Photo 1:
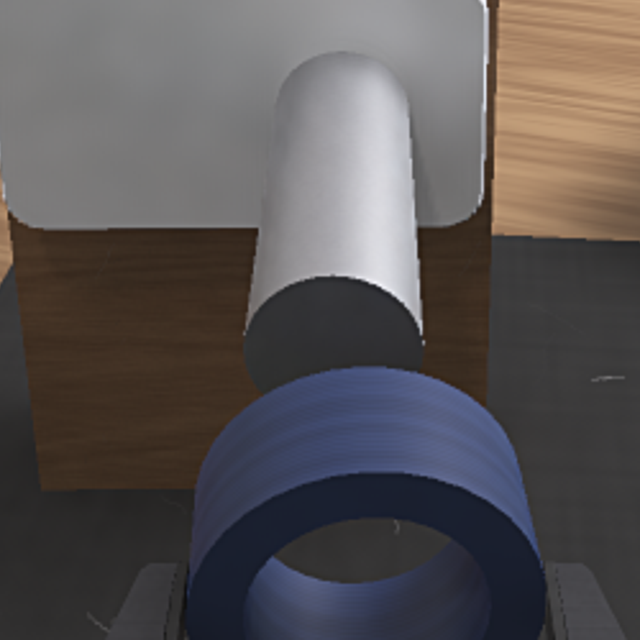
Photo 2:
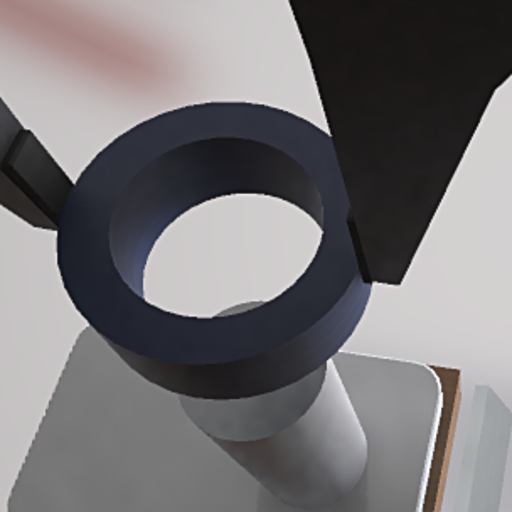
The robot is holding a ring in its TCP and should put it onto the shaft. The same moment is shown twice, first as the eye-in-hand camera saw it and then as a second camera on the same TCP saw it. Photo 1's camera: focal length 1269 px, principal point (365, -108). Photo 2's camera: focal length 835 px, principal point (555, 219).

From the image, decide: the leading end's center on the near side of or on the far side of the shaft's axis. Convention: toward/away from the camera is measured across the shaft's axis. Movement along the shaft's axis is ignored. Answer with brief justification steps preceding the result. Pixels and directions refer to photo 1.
Photo 1: leading end at (358, 498), shaft at (333, 351)
Photo 2: leading end at (240, 271), shaft at (252, 368)
Let g be the gap along the axis, d the offset away from photo 1's camera, and s the offset to the right in photo 1
s ≈ 3.0 mm
In photo 1 it looks 13.3 mm out along the axis: 0.64 g + 0.77 d - 0.01 s = 13.3
In photo 2 it looks 10.5 mm out along the axis: 0.39 g - 0.6 d - 0.7 s = 10.5
Solving: g = 25.9 mm, d = -4.2 mm
Answer: near side
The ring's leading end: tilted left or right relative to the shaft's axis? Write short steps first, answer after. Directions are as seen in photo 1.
Leading end at (358, 498)
10 mm back along its center line: (365, 585)
If it were straight, that would be at (358, 586)
The difference has a component of 7.2 px right
At about 11.17 px/mm, that's 7.2 / 11.17 = 0.6 mm
Its rear end leans asin(0.6 / 10) = 3° that way, so its leading end points left
Answer: left
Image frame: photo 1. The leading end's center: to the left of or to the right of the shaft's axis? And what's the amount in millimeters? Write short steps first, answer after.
Leading end at (358, 498), shaft at (333, 351)
Gap along the axis ≈ 26.0 mm
Pushed straight on, it lands at (360, 322)
Its miss has a component of 26.0 px right
Scale that way ≈ 8.57 px/mm
Offset = 26.0 / 8.57 = 3.0 mm
Answer: right, 3.0 mm
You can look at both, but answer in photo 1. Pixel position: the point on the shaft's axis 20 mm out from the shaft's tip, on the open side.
(328, 483)
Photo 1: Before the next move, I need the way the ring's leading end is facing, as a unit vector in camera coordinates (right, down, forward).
[-0.06, -0.33, 0.94]
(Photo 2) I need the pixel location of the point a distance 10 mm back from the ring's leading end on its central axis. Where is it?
(224, 234)
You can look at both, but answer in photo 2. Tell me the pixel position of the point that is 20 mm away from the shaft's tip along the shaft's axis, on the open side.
(216, 317)
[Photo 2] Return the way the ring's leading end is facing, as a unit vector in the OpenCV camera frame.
[-0.16, 0.46, 0.87]
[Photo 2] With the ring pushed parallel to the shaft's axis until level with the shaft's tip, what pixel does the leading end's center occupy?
(282, 345)
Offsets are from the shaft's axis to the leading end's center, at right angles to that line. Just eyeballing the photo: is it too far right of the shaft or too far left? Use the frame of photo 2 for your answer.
It's too far right.
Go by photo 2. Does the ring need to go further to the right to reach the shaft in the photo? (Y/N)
N
